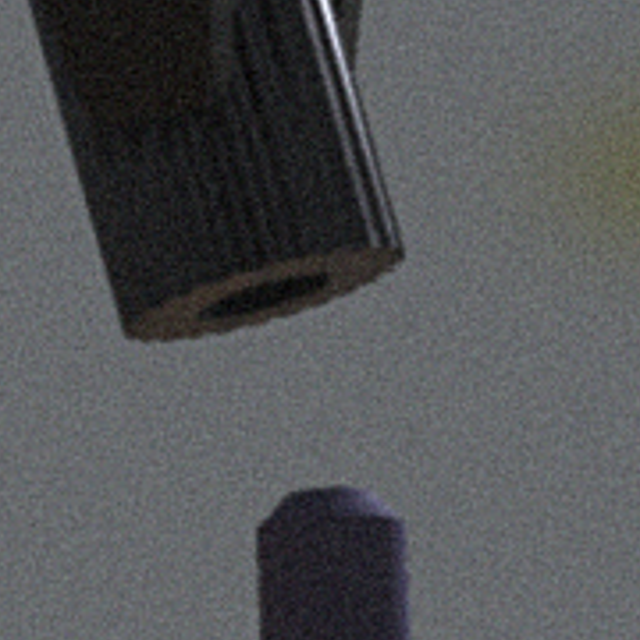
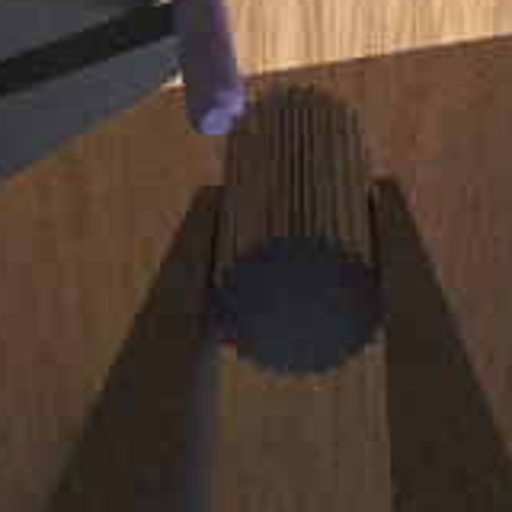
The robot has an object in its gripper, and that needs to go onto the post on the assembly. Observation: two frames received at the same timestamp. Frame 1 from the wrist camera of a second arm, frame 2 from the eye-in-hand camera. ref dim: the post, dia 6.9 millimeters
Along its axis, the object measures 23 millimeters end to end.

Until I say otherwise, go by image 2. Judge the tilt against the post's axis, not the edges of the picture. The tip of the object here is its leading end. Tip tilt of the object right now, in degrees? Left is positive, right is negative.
-8°

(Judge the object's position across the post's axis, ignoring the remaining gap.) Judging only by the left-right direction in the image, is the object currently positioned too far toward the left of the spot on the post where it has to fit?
No

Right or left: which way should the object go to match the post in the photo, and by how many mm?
Left, 7.8 mm

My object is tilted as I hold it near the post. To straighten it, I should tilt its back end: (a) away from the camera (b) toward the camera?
a

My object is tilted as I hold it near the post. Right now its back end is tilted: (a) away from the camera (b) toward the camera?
b

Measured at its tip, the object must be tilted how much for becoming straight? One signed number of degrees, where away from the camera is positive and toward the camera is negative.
-12°

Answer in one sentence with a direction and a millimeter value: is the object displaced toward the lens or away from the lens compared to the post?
It is displaced 5.3 mm toward the lens.
